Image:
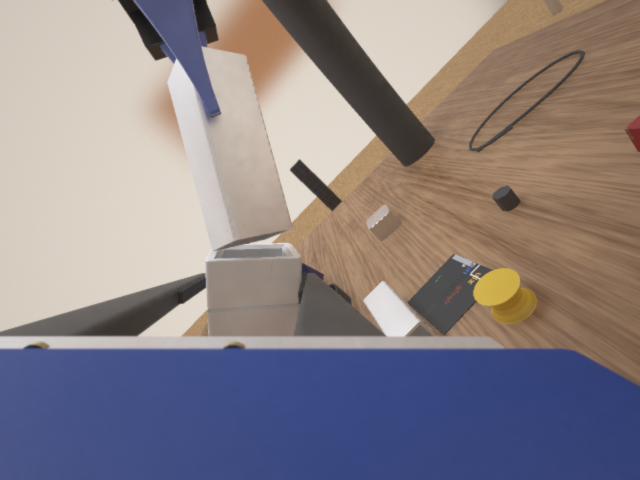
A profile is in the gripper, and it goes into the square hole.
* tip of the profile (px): (252, 239)
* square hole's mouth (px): (254, 250)
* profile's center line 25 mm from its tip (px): (238, 189)
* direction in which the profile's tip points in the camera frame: [0.27, 0.96, -0.03]
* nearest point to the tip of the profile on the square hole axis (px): (253, 238)
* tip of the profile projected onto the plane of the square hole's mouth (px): (252, 252)

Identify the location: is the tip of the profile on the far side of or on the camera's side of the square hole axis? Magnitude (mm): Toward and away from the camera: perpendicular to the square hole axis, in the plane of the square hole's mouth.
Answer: Can't tell exactly from this view: probably between 10 mm to the camera's side and 2 mm to the far side. A closer look or another angle would help.

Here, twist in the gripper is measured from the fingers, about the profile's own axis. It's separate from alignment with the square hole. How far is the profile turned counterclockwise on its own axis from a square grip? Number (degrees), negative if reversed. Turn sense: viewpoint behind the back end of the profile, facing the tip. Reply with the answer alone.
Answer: 28.8

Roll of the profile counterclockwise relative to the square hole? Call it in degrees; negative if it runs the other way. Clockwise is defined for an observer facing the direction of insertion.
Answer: 27.2

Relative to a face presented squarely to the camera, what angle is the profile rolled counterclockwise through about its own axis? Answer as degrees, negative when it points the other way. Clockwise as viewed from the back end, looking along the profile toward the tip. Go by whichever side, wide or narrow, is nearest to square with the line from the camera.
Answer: 27.1

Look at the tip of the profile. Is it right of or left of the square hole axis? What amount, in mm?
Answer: 1 mm left

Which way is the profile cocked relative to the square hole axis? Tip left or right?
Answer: right

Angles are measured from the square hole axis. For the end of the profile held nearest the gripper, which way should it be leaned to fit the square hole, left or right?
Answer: right

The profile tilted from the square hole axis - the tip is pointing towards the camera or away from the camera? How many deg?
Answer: 13.3° towards

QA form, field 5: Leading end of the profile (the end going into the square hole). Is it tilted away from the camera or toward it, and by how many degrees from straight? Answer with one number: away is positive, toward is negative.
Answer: -13.3°
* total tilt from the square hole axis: 18.9°
